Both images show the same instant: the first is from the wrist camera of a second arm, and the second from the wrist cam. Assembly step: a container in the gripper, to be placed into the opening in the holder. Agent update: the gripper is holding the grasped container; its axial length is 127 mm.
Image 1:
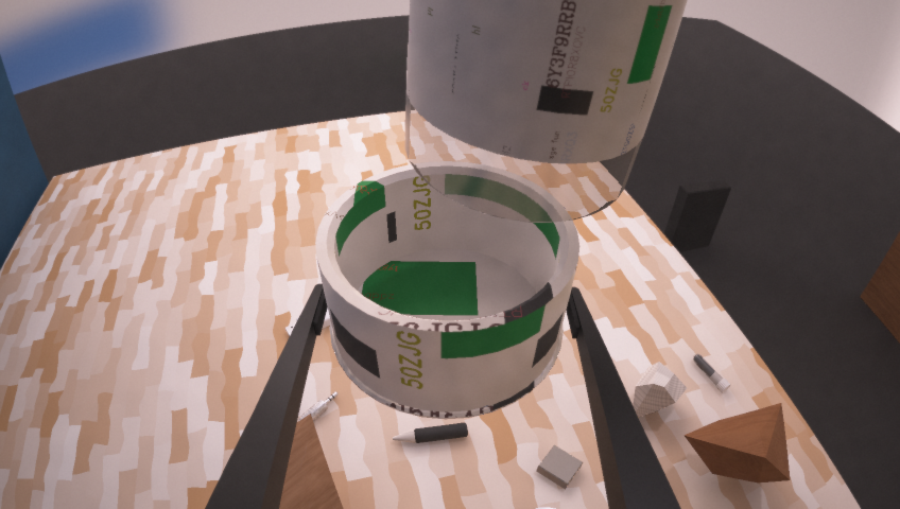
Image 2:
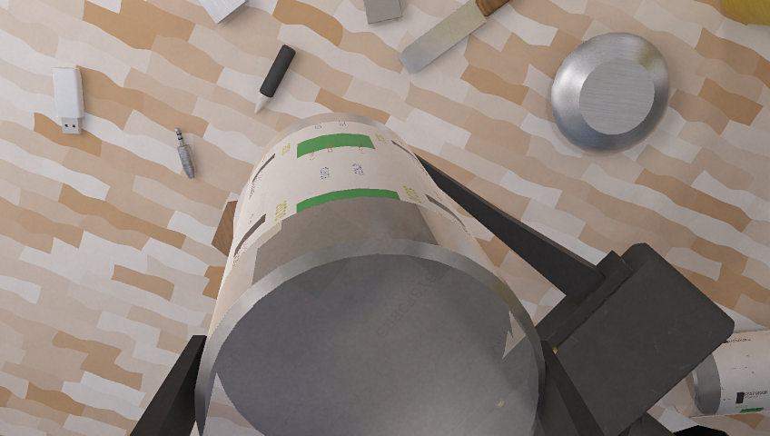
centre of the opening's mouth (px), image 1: [447, 229]
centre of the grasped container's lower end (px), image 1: [517, 151]
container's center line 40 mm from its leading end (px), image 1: [542, 18]
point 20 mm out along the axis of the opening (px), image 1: [448, 170]
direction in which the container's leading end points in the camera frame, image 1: [-0.08, 0.69, 0.72]
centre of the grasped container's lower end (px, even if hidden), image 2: [337, 199]
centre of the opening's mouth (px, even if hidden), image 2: [329, 234]
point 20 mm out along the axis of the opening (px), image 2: [326, 253]
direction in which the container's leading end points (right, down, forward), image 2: [-0.13, -0.33, 0.94]
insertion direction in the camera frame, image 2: [-0.03, -0.33, 0.94]
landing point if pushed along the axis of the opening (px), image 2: [340, 183]
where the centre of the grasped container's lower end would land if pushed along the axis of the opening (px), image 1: [511, 210]

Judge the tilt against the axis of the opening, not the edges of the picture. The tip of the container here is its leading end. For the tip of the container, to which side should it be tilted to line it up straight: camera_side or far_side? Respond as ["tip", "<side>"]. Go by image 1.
["tip", "camera_side"]

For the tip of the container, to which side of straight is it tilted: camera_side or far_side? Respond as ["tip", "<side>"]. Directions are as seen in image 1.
["tip", "far_side"]

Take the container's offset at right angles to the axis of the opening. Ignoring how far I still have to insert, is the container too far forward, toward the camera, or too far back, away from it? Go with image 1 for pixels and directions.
It's too far back.

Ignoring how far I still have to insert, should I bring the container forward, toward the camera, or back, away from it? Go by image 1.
I should bring it forward.

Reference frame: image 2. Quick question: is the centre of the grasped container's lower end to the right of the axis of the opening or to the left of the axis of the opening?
right
